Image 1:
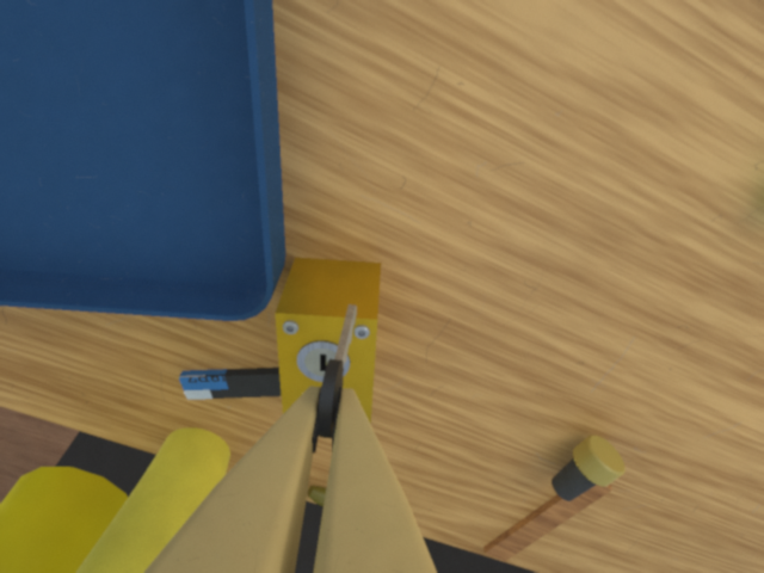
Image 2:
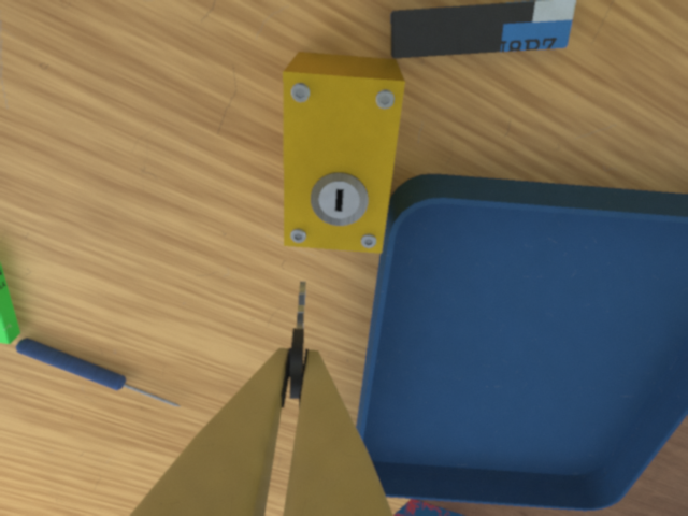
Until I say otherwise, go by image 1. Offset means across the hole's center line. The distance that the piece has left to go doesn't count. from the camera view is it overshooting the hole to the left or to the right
to the right

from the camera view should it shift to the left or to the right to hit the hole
to the left

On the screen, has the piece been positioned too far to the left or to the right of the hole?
It has been positioned too far to the right.

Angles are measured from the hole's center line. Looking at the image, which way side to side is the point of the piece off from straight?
Right

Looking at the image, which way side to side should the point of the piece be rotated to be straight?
Left

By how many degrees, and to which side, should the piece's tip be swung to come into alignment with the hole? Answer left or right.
4 degrees, left

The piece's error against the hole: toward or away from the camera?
Toward
